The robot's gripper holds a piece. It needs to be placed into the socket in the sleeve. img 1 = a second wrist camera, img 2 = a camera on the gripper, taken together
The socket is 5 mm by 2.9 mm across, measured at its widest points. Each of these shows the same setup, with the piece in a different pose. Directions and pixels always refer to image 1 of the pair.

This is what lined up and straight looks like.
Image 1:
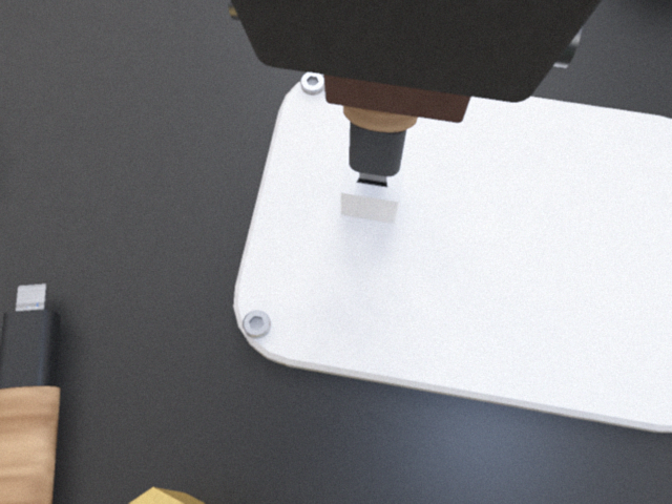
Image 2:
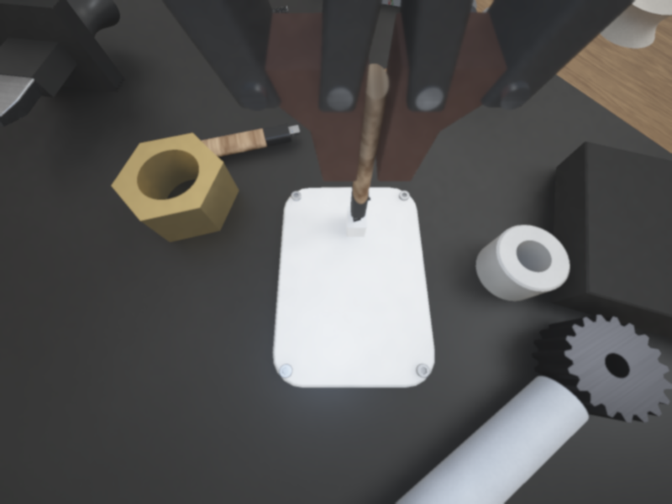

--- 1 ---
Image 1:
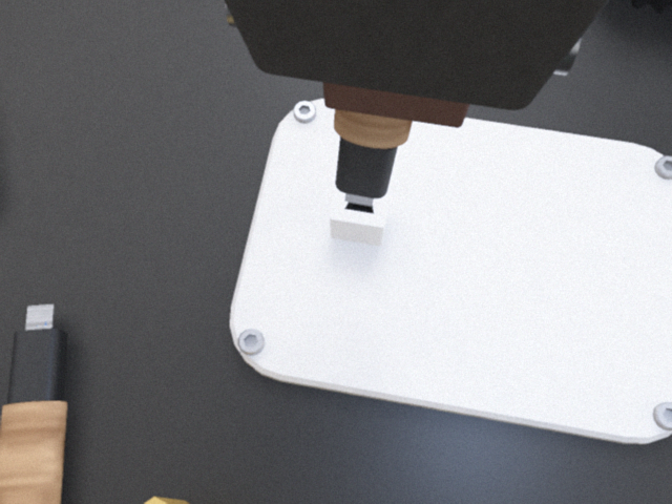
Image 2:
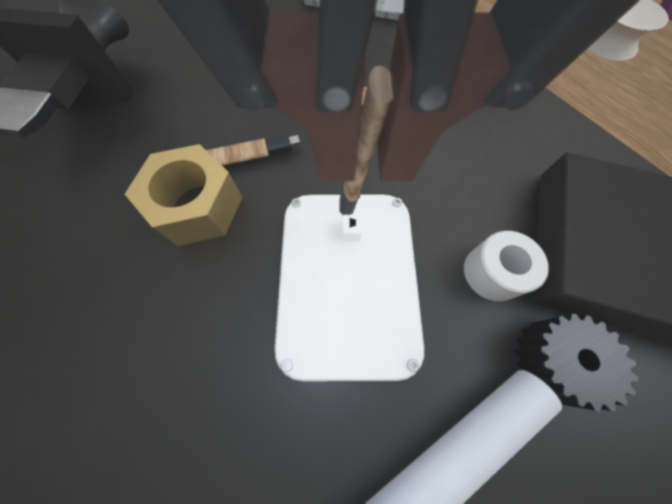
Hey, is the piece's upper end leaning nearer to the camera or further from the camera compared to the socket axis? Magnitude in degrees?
further, 6°

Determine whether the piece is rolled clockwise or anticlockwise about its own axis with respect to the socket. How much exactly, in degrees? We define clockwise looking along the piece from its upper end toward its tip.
0°
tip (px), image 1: (359, 197)
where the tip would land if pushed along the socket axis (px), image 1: (357, 222)

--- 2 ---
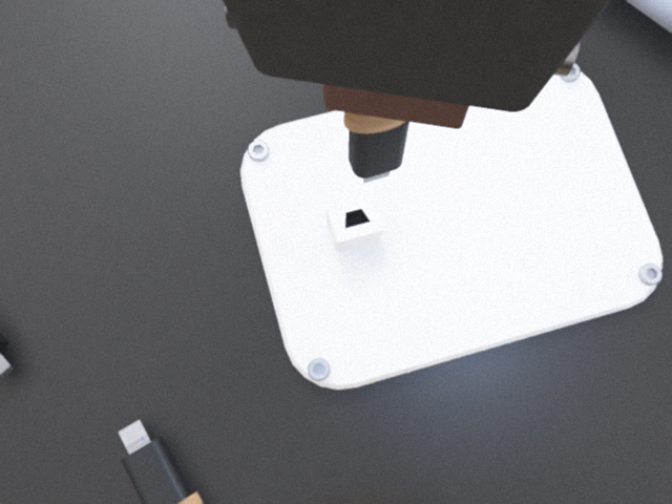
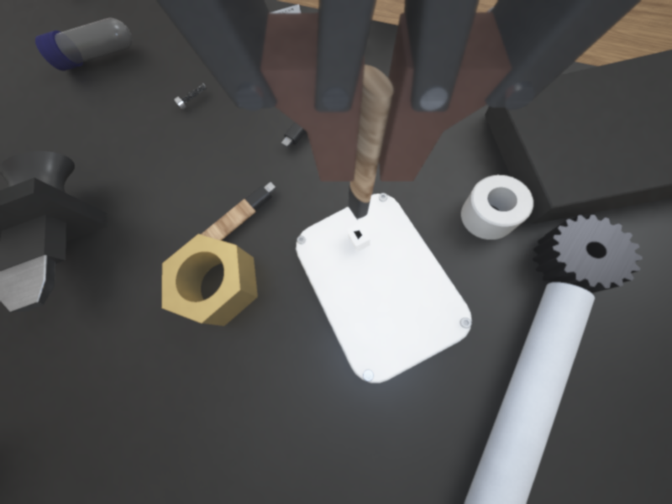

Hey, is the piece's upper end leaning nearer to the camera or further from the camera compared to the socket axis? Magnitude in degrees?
further, 8°

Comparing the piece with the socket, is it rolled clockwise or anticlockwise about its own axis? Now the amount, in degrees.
anticlockwise, 2°
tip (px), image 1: (373, 173)
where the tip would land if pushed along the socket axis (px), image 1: (363, 214)

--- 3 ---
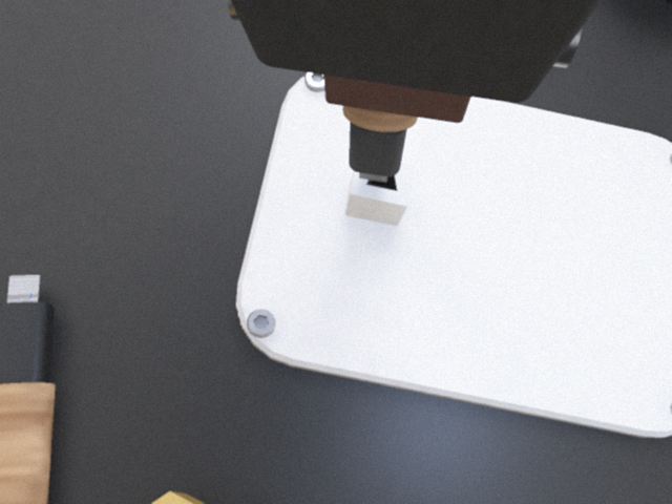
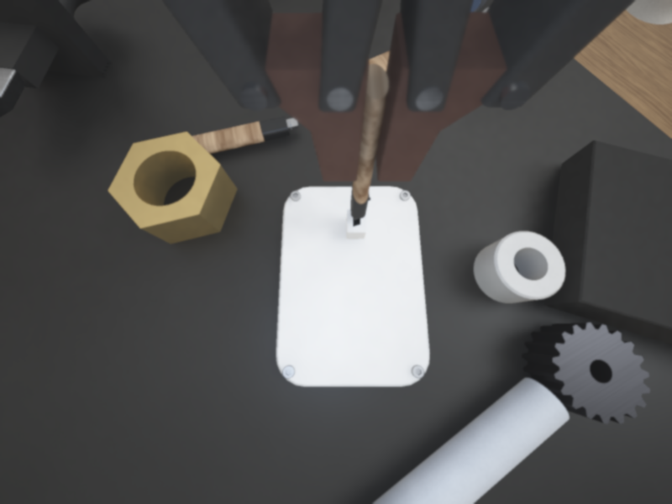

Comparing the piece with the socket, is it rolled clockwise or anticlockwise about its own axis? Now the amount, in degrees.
anticlockwise, 1°
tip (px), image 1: (373, 173)
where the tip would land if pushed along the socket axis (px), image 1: (372, 176)
